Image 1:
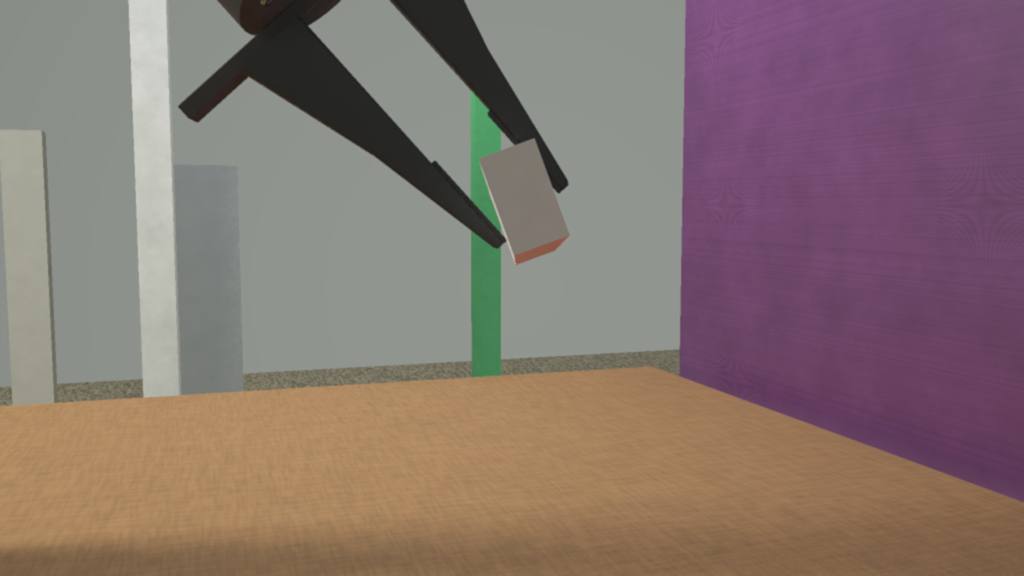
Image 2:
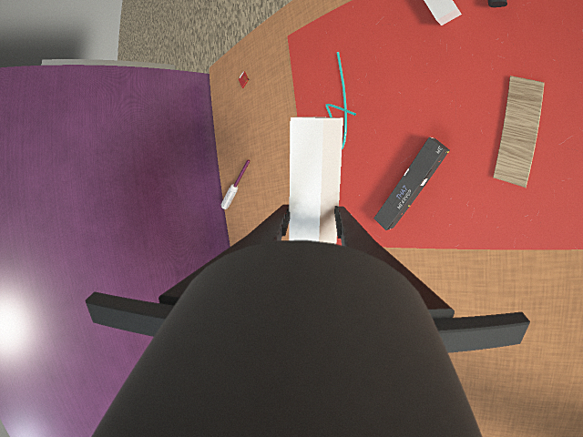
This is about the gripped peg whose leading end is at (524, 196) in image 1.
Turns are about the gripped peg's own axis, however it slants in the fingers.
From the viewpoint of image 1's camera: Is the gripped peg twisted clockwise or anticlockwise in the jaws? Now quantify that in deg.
Clockwise, 22 degrees

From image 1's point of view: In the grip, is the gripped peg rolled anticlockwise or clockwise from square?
Clockwise

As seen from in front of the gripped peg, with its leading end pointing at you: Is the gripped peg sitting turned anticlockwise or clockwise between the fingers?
Clockwise

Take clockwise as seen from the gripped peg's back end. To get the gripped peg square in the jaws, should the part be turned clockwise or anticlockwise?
Clockwise
